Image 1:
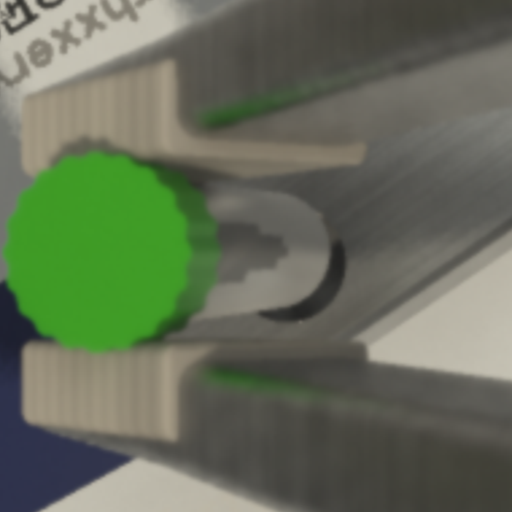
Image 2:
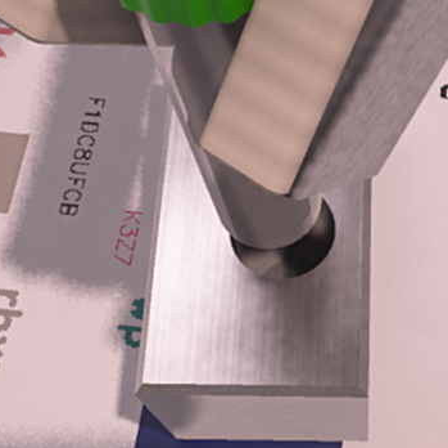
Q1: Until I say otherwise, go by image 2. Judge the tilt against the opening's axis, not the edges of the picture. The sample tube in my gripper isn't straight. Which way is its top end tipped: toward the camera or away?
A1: Toward the camera.
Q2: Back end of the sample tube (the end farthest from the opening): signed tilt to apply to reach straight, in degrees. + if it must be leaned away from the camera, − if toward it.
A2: 4°
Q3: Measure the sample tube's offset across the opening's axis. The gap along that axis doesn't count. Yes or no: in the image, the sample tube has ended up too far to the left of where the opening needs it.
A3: Yes
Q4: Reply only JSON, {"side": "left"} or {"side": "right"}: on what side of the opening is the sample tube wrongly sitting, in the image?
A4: {"side": "left"}
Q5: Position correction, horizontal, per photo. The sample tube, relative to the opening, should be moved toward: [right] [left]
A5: Right
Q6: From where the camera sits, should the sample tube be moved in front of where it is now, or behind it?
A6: in front
